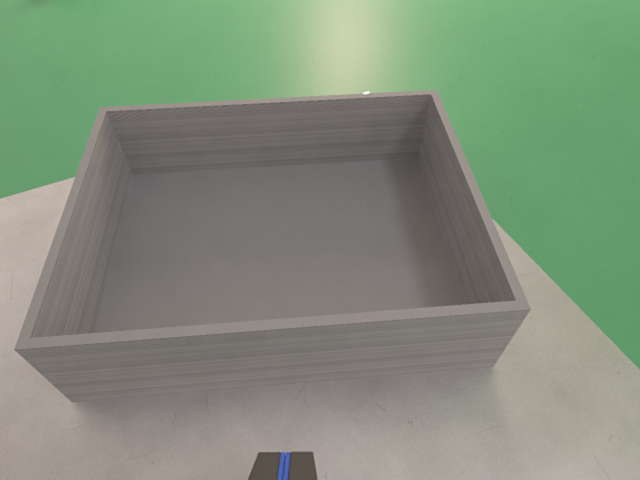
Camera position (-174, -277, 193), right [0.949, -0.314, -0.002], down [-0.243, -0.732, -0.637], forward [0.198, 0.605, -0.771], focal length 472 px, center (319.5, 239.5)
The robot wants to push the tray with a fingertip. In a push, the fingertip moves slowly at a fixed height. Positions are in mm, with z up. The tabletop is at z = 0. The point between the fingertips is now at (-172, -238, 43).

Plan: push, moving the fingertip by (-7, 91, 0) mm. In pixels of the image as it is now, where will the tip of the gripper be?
(209, 243)

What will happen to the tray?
It slides, and turns clockwise by about 15° (seen from above).
